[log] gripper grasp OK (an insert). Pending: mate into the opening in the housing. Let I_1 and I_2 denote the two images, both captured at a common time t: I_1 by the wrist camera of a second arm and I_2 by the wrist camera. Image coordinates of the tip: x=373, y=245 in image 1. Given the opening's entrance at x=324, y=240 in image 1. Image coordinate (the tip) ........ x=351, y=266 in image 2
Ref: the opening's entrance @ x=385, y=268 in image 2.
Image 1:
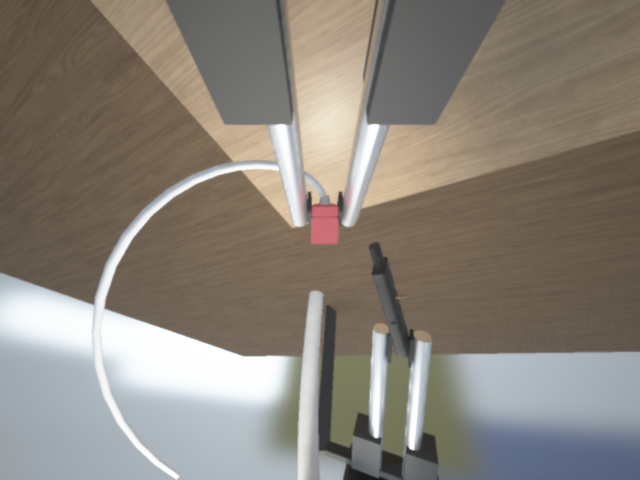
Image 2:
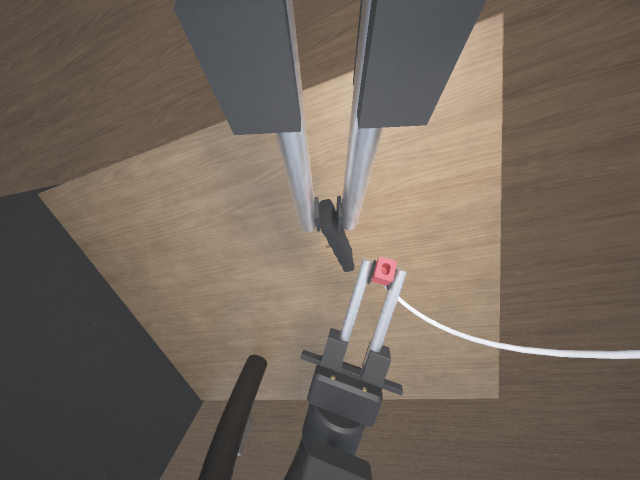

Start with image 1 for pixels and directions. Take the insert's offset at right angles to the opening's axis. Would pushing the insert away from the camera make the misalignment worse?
No
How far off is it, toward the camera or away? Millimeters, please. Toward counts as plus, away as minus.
+4 mm
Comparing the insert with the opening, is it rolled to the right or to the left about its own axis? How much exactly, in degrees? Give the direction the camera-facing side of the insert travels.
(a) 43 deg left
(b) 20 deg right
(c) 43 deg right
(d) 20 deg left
d
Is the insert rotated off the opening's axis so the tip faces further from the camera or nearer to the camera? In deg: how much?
Nearer, 9 deg
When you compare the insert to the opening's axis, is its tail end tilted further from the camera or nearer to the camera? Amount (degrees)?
Further, 9 deg
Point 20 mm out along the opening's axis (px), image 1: x=324, y=268
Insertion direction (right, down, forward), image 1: [0.00, -0.98, -0.19]
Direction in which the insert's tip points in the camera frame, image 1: [-0.33, -0.90, -0.28]
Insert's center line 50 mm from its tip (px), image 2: x=337, y=238
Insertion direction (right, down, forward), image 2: [0.03, 0.36, 0.93]
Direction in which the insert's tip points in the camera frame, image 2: [0.31, 0.52, 0.80]
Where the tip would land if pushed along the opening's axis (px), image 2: x=350, y=266
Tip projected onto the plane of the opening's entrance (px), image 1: x=374, y=242
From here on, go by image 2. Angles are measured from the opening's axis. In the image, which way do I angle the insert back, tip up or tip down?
Tip up
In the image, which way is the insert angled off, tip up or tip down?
Tip down
